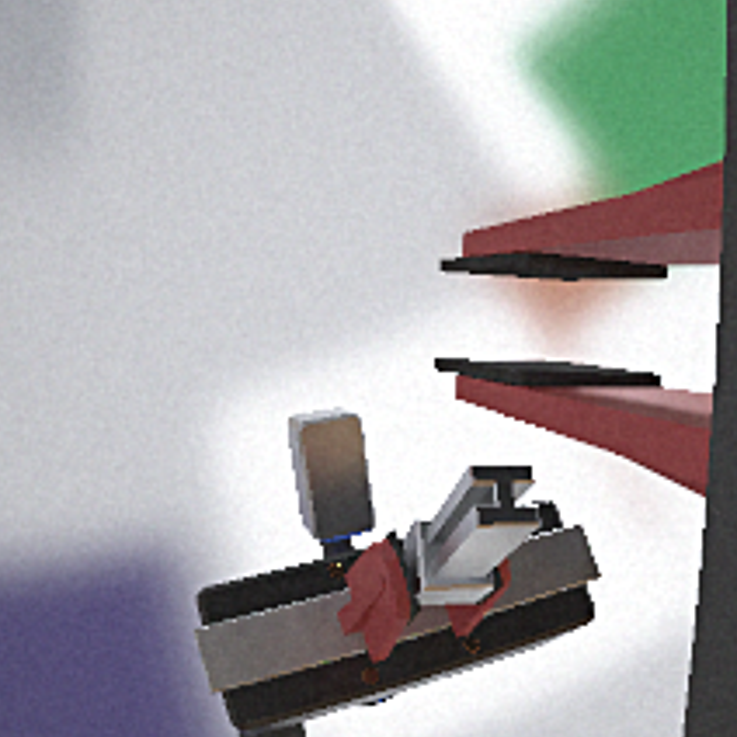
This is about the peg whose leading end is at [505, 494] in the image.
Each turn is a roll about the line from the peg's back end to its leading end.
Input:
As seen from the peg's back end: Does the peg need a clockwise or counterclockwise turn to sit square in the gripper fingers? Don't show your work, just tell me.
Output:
clockwise
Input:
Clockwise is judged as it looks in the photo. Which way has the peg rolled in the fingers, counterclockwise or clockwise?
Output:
clockwise
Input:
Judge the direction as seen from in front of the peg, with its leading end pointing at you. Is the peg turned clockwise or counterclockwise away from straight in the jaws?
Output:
clockwise
